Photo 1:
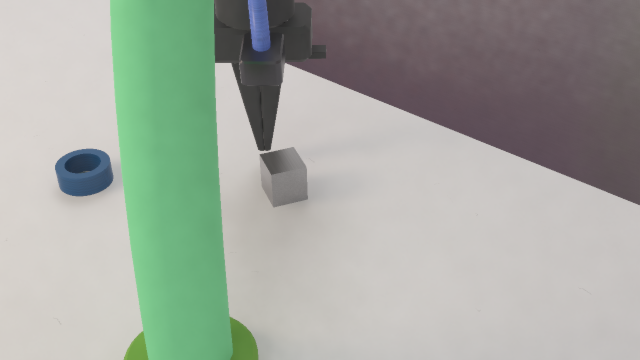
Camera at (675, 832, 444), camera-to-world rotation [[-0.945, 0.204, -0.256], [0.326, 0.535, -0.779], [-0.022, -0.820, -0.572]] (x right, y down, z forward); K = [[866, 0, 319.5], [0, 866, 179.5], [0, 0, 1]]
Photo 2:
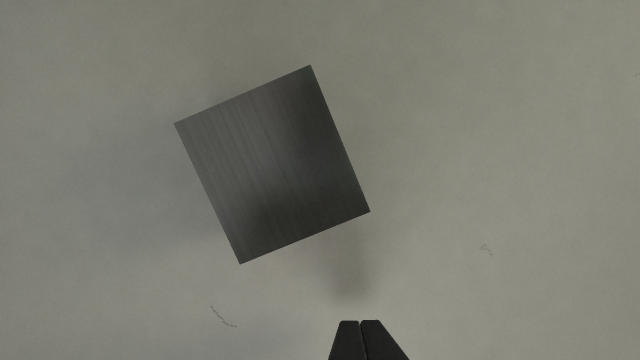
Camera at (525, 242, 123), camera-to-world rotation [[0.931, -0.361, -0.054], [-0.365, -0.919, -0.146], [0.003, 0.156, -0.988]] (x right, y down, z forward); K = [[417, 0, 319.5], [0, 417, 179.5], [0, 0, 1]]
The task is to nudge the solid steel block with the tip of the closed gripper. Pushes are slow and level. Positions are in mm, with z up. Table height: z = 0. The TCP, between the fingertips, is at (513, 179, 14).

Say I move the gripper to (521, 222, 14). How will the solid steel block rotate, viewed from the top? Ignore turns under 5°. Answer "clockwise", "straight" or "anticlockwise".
anticlockwise

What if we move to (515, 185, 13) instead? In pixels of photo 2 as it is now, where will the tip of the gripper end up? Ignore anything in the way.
(358, 315)

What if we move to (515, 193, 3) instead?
(346, 276)
